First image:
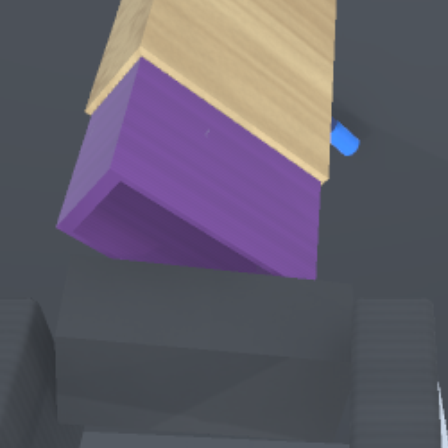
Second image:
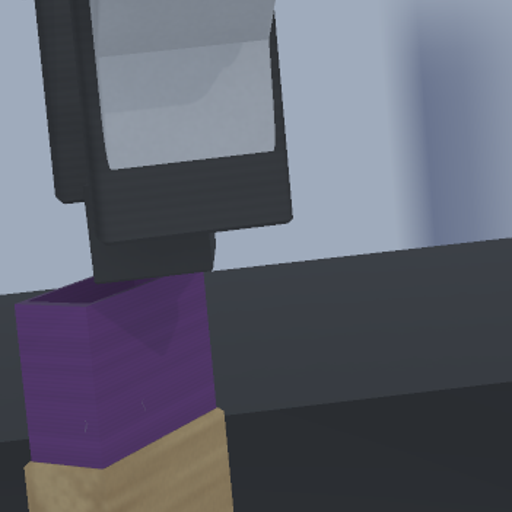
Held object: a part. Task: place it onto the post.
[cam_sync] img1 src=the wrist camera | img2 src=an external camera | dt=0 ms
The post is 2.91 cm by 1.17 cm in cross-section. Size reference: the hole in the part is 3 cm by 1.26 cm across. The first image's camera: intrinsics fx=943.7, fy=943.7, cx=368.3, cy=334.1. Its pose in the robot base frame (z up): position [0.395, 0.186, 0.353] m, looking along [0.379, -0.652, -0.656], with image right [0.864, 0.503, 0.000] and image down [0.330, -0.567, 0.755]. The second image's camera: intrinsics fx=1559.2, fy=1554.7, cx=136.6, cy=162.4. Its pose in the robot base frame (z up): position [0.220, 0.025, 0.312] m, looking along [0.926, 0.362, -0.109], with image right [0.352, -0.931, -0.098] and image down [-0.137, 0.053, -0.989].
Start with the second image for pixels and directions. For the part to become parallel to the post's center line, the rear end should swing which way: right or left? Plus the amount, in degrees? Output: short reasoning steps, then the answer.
Leading end at x=160, y=263
10 mm back along its center line: x=151, y=193
If it were straight, that would be at x=153, y=193
The difference has a component of 1.6 px left
At about 7.16 px/mm, that's 1.6 / 7.16 = 0.2 mm
Its rear end leans asin(0.2 / 10) = 1° that way, so its leading end points right
=> 1 degree right
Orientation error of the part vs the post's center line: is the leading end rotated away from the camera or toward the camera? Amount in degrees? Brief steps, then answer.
Leading end at x=160, y=263
10 mm back along its center line: x=151, y=193
If it were straight, that would be at x=153, y=193
The difference has a component of 0.6 px away from the camera
At about 0.93 px/mm, that's 0.6 / 0.93 = 0.6 mm
Its rear end leans asin(0.6 / 10) = 3° that way, so its leading end points toward the camera
=> 3 degrees toward
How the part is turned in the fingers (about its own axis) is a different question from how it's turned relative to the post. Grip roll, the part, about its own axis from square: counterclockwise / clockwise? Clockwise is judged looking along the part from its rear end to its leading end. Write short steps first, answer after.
Across its leading end, its midline runs from x=105, y=270 to x=215, y=257
Square in the fingers, that would run from x=105, y=271 to x=213, y=256
So it's rolled about 13° clockwise
=> Clockwise
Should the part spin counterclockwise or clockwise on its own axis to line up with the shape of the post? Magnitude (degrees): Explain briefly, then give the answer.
Across its leading end, its midline runs from x=105, y=270 to x=215, y=257
Matched to the post, that would run from x=114, y=266 to x=206, y=261
So it's rolled about 30° counterclockwise
=> 30 degrees clockwise
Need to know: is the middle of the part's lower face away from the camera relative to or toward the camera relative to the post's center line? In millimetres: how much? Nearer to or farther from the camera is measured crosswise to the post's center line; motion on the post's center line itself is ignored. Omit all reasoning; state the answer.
2.6 mm away
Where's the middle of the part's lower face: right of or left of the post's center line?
Right
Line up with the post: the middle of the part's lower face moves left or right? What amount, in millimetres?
6.9 mm left
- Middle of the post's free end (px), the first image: x=190, y=262
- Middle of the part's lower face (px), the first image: x=209, y=312
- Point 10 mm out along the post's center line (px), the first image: x=179, y=325
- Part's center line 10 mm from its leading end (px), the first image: x=206, y=374
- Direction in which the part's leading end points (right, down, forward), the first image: [-0.07, -0.74, 0.66]
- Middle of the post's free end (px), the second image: x=112, y=282
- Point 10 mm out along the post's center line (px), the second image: x=104, y=211
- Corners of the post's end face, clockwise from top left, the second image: x=14, y=304, x=135, y=260, x=202, y=262, x=85, y=306
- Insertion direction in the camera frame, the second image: [0.10, 0.99, 0.11]
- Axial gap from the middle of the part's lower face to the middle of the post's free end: 1.5 mm
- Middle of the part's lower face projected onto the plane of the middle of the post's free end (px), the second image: x=161, y=273
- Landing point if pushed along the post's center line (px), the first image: x=211, y=303
